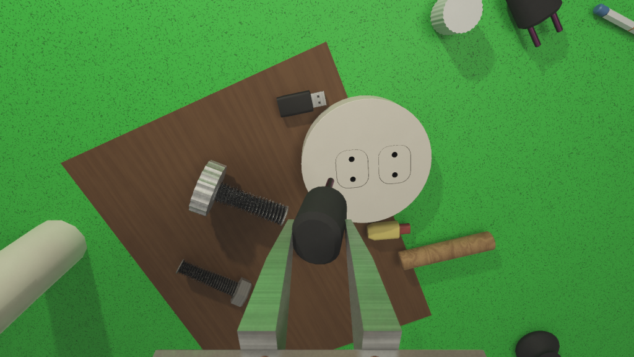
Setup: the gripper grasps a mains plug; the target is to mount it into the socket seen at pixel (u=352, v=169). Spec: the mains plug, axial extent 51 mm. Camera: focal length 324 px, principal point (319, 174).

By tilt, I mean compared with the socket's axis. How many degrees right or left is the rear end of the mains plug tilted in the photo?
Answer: 13° left.

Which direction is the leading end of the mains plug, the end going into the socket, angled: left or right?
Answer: right

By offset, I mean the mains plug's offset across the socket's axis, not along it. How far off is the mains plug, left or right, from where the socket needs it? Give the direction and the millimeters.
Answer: 20.4 mm left

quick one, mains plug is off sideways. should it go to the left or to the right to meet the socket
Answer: to the right

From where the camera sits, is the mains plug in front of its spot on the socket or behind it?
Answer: in front

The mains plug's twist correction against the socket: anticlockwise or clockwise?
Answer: The twist correction is anticlockwise.
